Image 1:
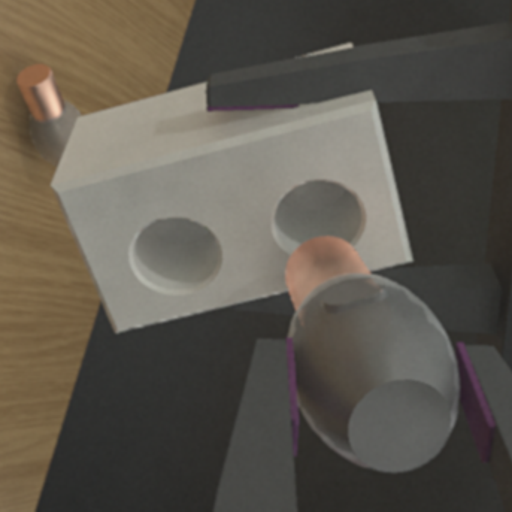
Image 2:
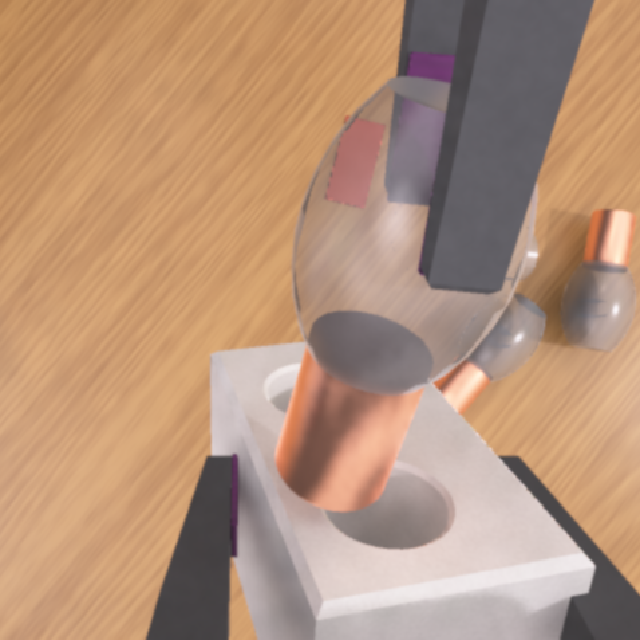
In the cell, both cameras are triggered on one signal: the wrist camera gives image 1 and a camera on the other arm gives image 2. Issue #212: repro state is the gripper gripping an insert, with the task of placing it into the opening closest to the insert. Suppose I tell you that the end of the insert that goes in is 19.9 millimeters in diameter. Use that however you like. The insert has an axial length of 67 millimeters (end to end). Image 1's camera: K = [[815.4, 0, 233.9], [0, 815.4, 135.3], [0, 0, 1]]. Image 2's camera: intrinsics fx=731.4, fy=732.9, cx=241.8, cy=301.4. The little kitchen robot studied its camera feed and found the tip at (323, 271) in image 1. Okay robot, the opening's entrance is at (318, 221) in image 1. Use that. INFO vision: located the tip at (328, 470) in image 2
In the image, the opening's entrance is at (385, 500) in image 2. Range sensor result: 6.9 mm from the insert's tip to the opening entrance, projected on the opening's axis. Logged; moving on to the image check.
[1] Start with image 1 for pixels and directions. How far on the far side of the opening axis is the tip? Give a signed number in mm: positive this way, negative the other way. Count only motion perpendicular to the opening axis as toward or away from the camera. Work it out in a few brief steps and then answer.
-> Image 1: tip at (323, 271), opening at (318, 221)
Image 2: tip at (328, 470), opening at (385, 500)
Let g be the gap along the axis, d the offset away from image 1's camera, and s the offset to the right in image 1
s ≈ -1.2 mm
In image 1 it looks 12.6 mm out along the axis: 0.53 g + 0.85 d = 12.6
In image 2 it looks 3.4 mm out along the axis: 0.77 g - 0.25 d - 0.58 s = 3.4
Solving: g = 6.9 mm, d = 10.5 mm
=> 10.5
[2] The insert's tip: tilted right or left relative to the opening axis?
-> left
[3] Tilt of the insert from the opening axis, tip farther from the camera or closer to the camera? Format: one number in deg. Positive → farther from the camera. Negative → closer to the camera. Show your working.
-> Tip at (323, 271)
50 mm back along its center line: (374, 375)
If it were straight, that would be at (350, 416)
The difference has a component of 32.0 px closer to the camera
At about 3.86 px/mm, that's 32.0 / 3.86 = 8.3 mm
Its back end leans asin(8.3 / 50) = 10° that way, so its tip points farther from the camera
=> 10
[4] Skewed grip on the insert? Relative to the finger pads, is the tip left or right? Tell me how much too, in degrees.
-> 7° left
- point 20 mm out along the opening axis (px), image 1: (327, 265)
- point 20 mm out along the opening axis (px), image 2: (395, 406)
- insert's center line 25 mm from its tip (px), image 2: (367, 356)
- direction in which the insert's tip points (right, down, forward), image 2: [-0.19, 0.84, 0.50]
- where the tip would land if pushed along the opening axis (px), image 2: (326, 501)
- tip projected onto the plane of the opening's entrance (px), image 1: (320, 256)
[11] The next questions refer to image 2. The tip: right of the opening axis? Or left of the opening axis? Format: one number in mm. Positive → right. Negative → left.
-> -10.4
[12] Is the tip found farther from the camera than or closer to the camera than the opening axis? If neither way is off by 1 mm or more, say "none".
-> closer
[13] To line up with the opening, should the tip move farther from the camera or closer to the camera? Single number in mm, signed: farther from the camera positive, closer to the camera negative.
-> 2.5
